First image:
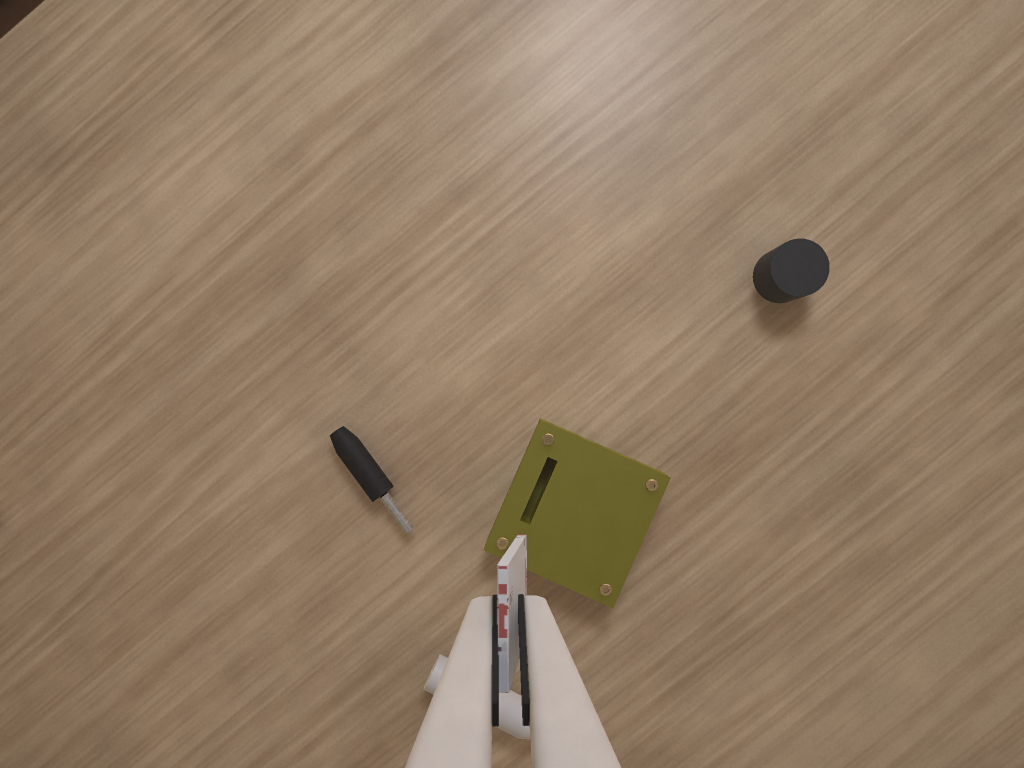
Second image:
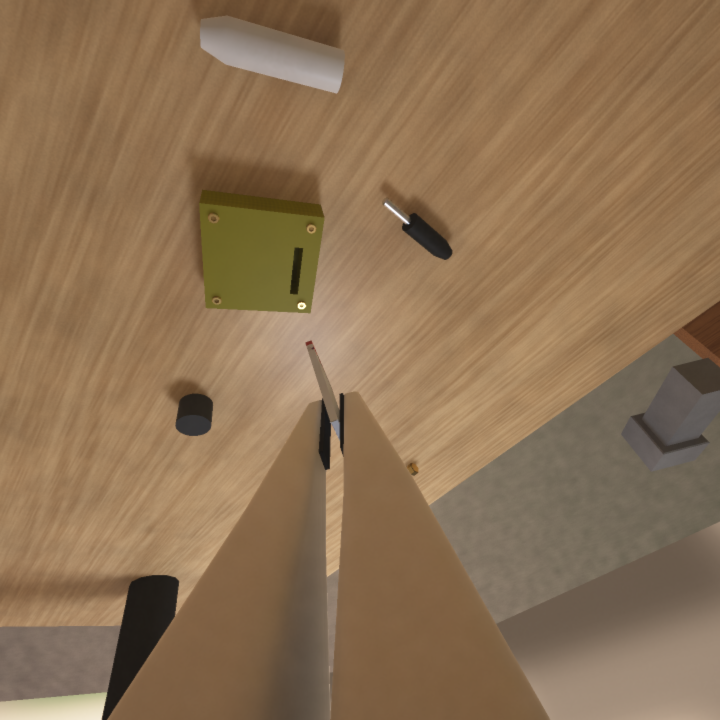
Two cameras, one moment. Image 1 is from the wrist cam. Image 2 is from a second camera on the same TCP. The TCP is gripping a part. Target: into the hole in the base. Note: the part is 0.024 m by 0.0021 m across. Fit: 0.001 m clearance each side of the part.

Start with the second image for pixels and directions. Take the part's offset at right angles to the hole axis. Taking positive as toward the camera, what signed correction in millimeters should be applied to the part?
-10.2 mm

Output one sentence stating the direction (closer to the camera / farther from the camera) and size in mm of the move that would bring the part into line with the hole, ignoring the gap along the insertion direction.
Move it 10.2 mm farther from the camera.

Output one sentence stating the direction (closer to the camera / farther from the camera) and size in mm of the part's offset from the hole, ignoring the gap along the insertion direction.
The part is 10.2 mm closer to the camera.

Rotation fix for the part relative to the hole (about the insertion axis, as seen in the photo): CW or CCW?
CW

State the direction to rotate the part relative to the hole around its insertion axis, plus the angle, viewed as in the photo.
clockwise, 24°

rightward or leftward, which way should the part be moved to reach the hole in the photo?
leftward

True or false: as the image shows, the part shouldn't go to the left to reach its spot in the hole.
False

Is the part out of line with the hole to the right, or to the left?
right

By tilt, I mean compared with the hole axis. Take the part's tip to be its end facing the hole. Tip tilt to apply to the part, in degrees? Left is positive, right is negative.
-6°

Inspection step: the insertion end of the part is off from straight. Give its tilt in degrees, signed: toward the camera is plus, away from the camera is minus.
2°

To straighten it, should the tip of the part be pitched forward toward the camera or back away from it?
The tip should be pitched back away from the camera.
